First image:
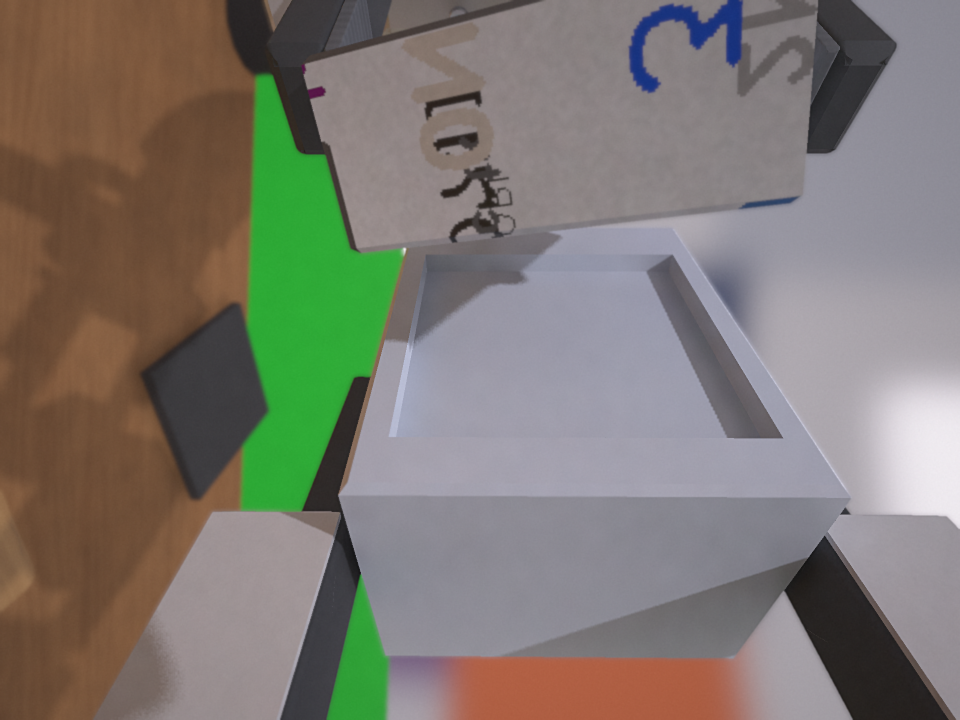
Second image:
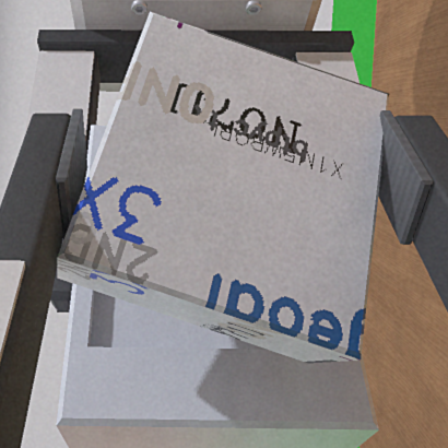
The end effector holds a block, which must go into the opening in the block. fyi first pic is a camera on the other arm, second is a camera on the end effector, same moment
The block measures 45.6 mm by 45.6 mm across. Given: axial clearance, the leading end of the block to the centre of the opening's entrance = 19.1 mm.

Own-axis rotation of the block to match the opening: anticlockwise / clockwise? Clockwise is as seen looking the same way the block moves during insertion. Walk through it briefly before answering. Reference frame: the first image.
Across its leading end, its midline runs from (430, 219) to (749, 176)
Matched to the opening, that would run from (420, 225) to (736, 172)
So it's rolled about 15° clockwise
=> Anticlockwise

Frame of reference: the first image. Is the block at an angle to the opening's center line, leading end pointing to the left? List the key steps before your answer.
Leading end at (573, 200)
20 mm back along its center line: (558, 35)
If it were straight, that would be at (592, 30)
The difference has a component of 34.7 px to the left
At about 8.41 px/mm, that's 34.7 / 8.41 = 4.1 mm
Its rear end leans asin(4.1 / 20) = 12° that way, so its leading end points to the right
=> No

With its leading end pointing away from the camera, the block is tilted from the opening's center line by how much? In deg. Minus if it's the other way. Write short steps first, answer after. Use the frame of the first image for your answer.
If it were straight, the block would be seen about 69° from end-on
It's seen about 83° from end-on
Its rear end leans 83 - 69 = 14° further from the camera, so its leading end points nearer to the camera
=> -14

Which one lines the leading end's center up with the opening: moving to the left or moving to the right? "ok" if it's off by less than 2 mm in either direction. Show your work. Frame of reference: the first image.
Leading end at (573, 200), opening at (562, 324)
Gap along the axis ≈ 19.1 mm
Pushed straight in, it lands at (561, 314)
Its miss has a component of 3.0 px to the left
Scale that way ≈ 6.27 px/mm
Offset = 3.0 / 6.27 = 0.5 mm
=> ok

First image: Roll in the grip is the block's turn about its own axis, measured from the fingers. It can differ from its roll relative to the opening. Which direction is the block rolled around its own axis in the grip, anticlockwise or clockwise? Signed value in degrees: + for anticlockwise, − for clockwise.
-16

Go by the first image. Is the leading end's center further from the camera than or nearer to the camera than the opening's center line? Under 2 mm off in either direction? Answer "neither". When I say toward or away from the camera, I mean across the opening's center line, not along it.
Further

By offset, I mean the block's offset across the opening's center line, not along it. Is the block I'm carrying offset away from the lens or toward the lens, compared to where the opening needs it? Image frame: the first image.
It's offset away from the lens.
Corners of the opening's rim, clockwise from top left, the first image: (425, 254), (672, 254), (783, 438), (388, 436)
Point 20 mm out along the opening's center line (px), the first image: (577, 202)
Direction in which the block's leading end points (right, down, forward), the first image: [0.16, 0.91, 0.39]
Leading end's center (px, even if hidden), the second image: (213, 199)
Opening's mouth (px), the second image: (206, 235)
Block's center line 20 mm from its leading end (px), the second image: (243, 164)
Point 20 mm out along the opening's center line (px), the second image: (212, 184)
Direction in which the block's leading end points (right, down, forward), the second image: [-0.15, 0.44, 0.89]
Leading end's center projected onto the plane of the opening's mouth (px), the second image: (207, 247)
